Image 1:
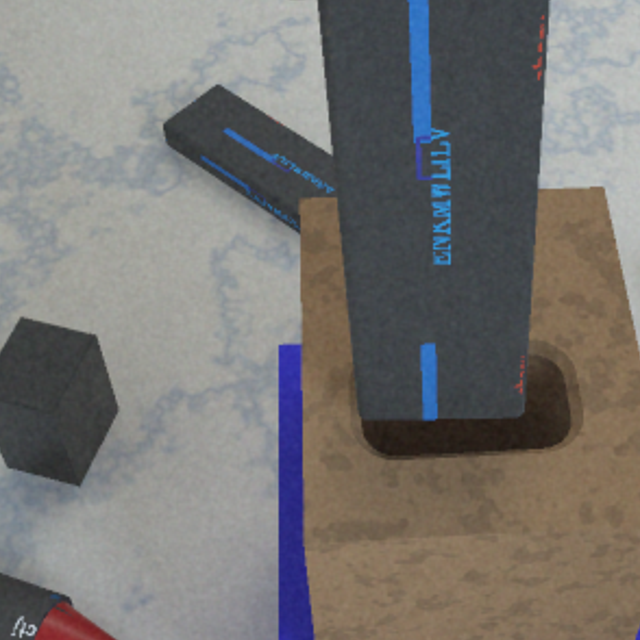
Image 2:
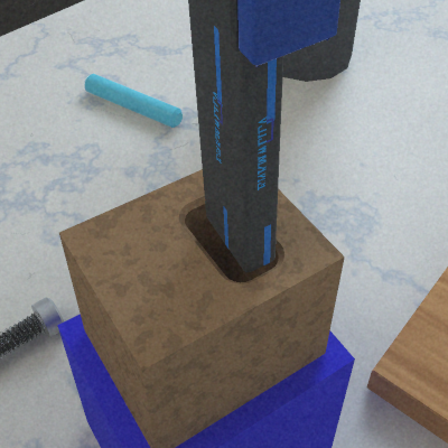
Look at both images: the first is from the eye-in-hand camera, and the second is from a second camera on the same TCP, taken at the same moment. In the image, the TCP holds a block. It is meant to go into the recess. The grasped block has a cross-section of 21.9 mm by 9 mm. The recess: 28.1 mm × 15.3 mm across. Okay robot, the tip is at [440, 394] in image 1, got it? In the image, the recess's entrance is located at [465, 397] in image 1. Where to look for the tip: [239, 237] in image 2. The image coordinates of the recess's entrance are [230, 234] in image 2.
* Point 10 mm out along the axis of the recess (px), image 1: [468, 354]
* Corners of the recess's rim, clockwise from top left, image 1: [358, 355], [561, 346], [577, 441], [363, 452]
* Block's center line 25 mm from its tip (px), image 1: [438, 268]
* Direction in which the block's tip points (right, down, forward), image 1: [0.02, 0.68, 0.73]
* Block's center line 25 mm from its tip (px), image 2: [238, 172]
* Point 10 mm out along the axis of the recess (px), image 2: [230, 208]
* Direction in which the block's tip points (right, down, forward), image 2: [0.02, 0.68, 0.73]
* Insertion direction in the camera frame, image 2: [-0.01, 0.73, 0.69]
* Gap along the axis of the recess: 2 mm
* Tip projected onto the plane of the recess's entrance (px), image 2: [239, 242]
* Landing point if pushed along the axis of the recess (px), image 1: [440, 402]

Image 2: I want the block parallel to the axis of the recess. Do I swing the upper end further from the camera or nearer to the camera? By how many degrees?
Further, 4°

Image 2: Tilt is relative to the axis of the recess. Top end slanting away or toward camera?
toward

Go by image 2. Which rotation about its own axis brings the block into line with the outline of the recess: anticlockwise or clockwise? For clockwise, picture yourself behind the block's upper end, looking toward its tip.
Anticlockwise

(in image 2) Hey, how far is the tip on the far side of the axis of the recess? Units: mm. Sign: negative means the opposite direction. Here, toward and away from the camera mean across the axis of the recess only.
-2

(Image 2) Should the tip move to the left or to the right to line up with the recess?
Left

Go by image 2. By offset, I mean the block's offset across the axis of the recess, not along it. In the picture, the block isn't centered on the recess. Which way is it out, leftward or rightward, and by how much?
Rightward, 2 mm

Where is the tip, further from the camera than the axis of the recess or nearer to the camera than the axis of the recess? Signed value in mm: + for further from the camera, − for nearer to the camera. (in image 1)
-1

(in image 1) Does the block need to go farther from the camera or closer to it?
Farther from the camera, by 1 mm.
